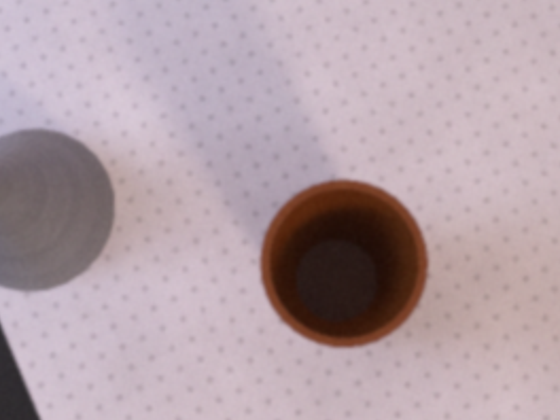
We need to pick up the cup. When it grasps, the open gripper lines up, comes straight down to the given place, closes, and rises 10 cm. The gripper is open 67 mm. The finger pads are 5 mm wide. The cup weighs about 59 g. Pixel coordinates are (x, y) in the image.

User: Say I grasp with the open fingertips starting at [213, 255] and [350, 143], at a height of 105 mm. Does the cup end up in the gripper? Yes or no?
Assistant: No
